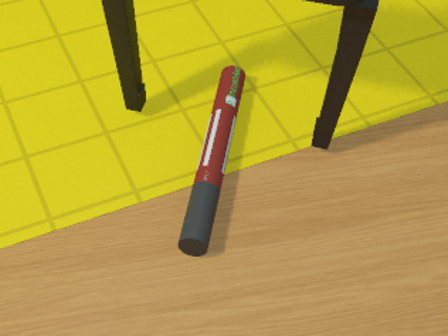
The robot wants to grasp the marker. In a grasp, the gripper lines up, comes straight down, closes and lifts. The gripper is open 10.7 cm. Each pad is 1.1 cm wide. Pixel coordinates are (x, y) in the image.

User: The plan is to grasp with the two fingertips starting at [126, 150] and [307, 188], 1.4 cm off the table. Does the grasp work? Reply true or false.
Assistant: false
